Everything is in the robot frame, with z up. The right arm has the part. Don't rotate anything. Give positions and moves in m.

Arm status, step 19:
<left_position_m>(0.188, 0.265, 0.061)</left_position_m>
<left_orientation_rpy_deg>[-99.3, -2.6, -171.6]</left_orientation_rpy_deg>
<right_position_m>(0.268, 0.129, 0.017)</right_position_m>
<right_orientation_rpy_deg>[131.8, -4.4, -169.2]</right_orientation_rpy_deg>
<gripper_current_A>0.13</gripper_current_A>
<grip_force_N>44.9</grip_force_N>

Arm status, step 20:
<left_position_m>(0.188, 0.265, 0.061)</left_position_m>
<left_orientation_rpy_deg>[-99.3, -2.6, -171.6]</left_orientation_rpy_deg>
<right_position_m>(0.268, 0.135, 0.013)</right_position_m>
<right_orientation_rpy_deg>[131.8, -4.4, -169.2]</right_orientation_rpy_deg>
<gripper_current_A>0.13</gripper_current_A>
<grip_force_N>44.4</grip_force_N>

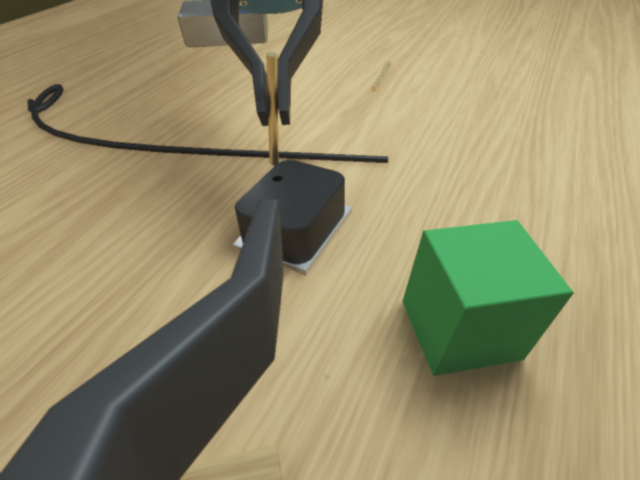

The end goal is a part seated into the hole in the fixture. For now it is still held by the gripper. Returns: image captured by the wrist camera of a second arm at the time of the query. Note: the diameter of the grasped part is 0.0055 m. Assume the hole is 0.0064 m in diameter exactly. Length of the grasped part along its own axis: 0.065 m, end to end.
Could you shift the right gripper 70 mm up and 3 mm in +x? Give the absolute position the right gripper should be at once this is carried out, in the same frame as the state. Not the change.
(0.271, 0.135, 0.083)
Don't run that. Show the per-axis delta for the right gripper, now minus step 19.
(0.000, 0.006, -0.004)
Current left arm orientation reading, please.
[-99.3, -2.6, -171.6]
